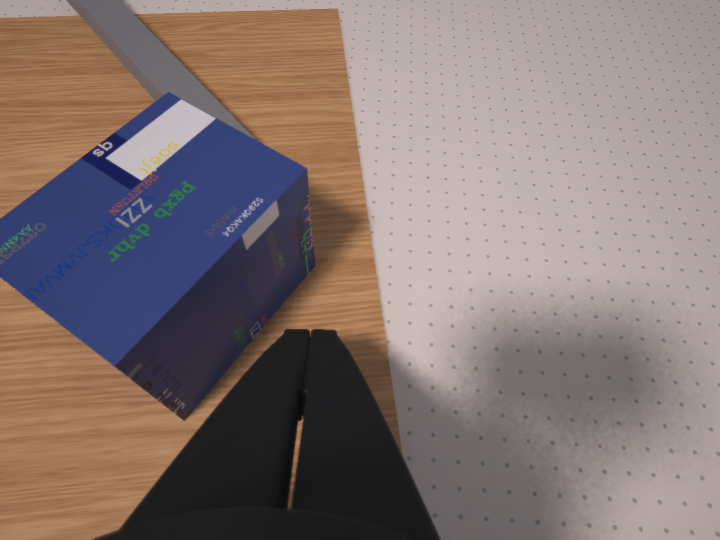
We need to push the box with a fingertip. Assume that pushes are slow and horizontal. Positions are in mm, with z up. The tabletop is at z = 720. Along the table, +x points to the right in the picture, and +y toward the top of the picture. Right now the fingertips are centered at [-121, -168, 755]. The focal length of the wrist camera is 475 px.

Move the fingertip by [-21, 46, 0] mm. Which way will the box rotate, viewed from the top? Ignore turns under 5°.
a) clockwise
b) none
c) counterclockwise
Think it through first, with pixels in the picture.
The push goes from [310, 342] to [259, 222].
In the picture, it goes mostly up.
The center of mass is at [176, 258]. Projected to the push's height, it's at [172, 252].
The push's line passes right of the center of mass.
Pushing up, right of the center of mass, turns it counterclockwise.
Answer: c
